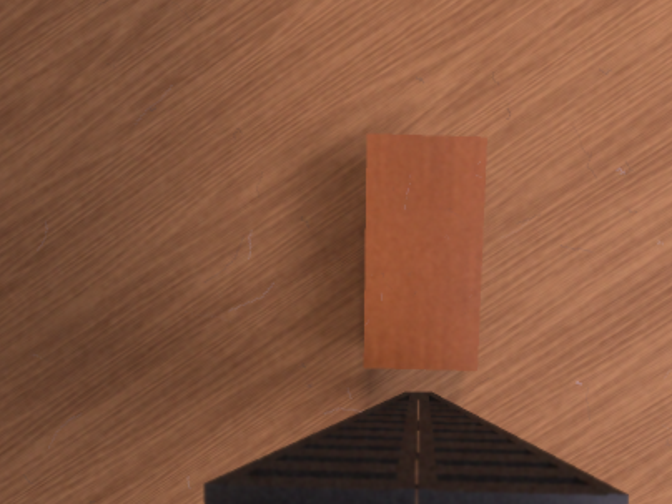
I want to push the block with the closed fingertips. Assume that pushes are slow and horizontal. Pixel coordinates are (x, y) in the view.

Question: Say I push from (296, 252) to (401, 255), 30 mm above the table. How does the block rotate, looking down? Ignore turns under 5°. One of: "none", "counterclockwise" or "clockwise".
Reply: none
